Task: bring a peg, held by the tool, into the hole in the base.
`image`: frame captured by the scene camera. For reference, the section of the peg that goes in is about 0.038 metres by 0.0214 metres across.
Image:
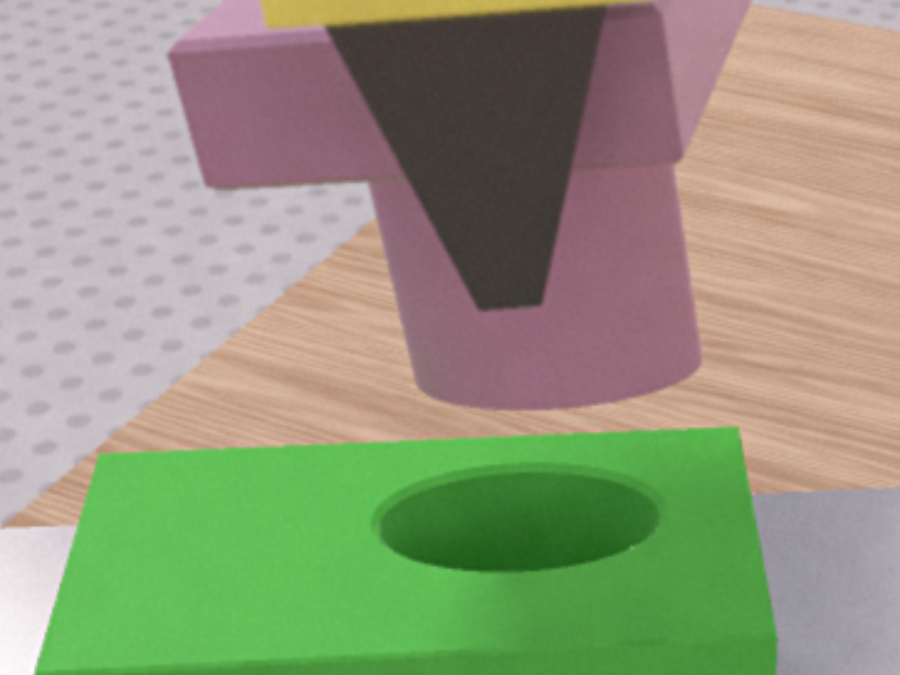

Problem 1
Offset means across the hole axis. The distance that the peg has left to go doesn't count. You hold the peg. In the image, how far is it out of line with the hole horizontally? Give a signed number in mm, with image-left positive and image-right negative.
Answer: -5.9 mm
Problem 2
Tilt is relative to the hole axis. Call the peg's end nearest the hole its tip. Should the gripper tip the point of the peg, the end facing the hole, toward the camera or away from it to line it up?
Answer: Away from it
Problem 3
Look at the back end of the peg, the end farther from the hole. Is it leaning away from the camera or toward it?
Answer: Away
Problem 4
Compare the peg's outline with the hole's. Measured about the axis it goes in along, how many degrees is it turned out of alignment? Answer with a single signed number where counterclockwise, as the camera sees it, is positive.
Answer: -14 degrees
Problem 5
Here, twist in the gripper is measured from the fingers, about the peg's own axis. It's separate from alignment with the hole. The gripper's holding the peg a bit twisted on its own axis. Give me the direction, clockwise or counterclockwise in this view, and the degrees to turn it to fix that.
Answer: Counterclockwise, 14°
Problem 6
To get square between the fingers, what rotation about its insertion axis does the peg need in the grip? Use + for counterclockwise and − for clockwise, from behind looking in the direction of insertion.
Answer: 14°
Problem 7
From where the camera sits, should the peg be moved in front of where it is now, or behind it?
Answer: behind
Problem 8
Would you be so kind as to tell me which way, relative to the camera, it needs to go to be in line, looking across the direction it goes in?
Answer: Away from the camera
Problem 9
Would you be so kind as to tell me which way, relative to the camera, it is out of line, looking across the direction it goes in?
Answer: Toward the camera
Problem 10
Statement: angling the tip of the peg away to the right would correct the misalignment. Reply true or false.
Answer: false
